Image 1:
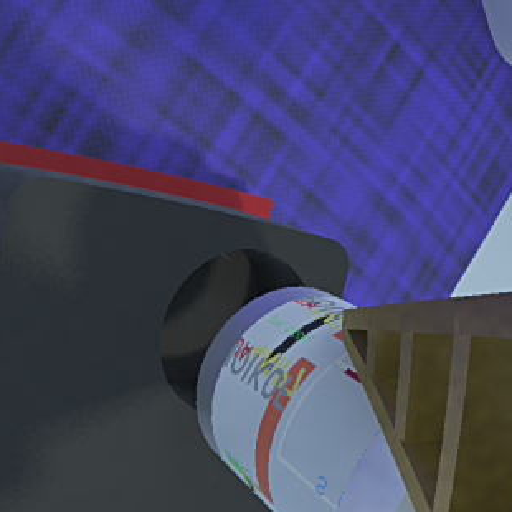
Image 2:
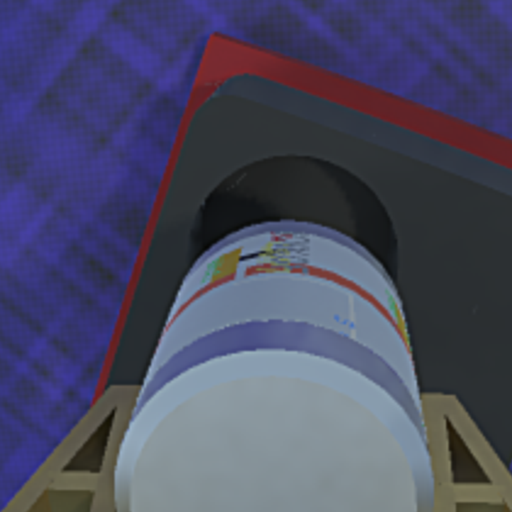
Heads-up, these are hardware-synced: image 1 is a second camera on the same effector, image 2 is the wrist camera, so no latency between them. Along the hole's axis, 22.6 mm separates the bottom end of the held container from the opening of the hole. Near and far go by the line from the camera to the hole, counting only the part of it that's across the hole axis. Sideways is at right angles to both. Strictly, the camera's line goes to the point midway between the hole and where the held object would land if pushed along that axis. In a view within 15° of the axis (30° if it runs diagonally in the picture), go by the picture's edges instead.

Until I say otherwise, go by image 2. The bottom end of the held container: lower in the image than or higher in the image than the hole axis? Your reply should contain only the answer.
lower
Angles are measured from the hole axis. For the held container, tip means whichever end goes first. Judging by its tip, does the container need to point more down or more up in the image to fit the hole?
down
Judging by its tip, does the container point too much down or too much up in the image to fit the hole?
up
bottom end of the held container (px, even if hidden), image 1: x=280, y=379
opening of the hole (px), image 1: x=239, y=335
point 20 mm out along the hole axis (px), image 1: x=295, y=368
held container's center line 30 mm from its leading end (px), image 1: x=383, y=454
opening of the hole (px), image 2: x=292, y=259
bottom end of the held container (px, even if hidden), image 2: x=288, y=328
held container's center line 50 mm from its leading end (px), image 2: x=274, y=491
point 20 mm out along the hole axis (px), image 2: x=288, y=292
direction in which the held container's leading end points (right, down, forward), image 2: [0.04, -0.45, 0.89]
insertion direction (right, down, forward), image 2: [0.05, -0.41, 0.91]
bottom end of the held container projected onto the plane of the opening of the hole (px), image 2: x=293, y=287
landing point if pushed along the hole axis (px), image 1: x=218, y=340
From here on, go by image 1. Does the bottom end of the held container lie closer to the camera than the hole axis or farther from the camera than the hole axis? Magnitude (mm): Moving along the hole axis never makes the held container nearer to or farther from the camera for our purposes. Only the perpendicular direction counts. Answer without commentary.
closer, 3.7 mm
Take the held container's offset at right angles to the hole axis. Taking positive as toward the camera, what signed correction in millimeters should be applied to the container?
-3.7 mm
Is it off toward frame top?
No
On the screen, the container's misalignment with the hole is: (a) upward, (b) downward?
(b) downward
